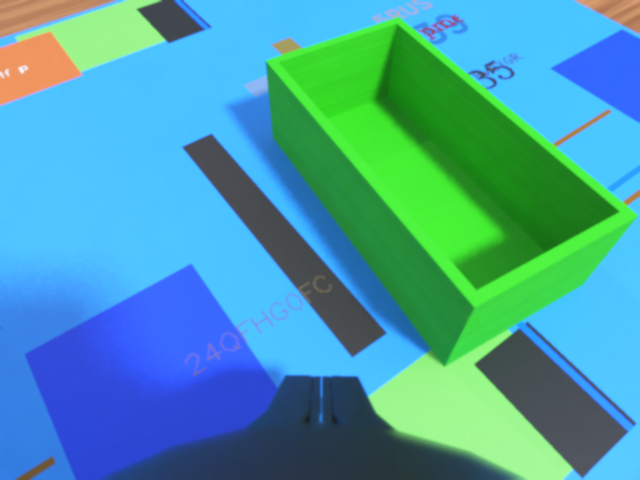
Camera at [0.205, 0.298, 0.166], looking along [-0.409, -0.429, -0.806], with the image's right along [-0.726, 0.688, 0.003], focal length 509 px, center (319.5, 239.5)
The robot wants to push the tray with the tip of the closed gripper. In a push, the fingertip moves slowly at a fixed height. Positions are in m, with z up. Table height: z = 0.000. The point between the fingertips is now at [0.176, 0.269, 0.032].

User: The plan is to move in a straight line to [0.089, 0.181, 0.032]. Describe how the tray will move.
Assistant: It slides, and turns clockwise by about 15° (seen from above).

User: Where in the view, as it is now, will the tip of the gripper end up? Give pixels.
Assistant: [328, 108]

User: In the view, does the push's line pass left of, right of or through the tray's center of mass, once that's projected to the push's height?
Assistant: Left of it
